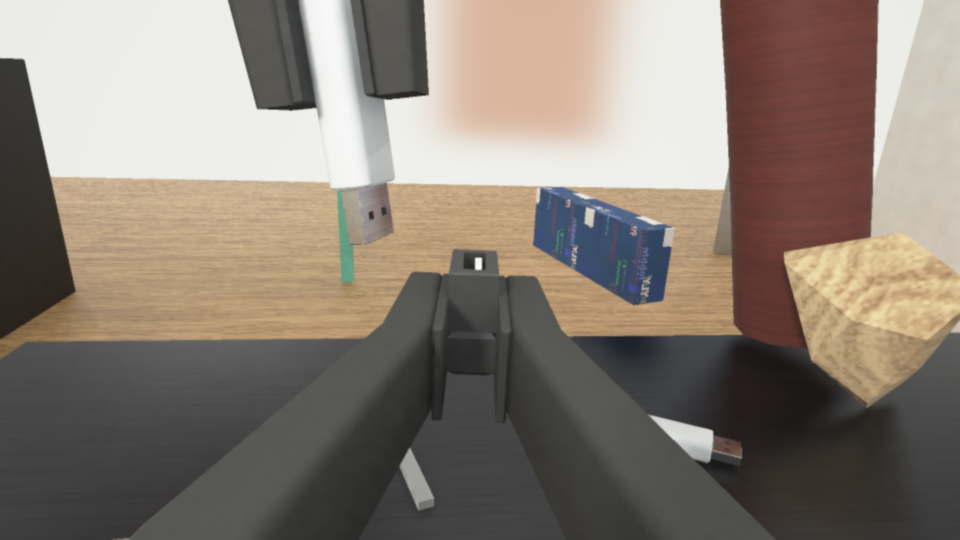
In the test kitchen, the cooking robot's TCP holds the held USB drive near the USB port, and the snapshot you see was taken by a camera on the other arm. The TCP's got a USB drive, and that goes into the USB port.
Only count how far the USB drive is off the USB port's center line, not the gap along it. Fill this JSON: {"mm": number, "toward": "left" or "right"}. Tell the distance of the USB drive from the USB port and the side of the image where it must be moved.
{"mm": 22.4, "toward": "right"}

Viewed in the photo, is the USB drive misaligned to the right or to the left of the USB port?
Left

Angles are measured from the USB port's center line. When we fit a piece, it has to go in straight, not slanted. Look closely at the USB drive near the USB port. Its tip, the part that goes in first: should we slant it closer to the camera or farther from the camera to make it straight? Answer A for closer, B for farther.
B

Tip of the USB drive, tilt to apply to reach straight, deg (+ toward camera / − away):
-4°

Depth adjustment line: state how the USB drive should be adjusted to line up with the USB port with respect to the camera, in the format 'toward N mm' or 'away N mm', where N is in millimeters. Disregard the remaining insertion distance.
toward 6.2 mm

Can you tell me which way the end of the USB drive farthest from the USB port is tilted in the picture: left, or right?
Left

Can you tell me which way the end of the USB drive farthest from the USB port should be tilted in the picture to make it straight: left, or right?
Right
